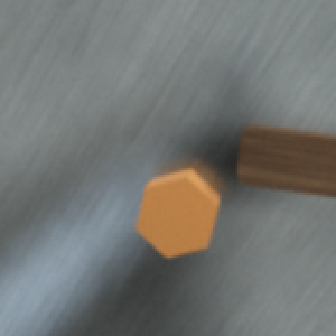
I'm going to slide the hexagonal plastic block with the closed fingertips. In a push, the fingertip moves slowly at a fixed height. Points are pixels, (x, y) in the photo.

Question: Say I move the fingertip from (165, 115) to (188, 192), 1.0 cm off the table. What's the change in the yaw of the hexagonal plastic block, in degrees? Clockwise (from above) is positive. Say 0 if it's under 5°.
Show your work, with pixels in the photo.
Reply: In the photo, it goes mostly down.
The center of mass is at (179, 212).
The push's line passes right of the center of mass.
Pushing down, right of the center of mass, turns it clockwise.
Answer: 17
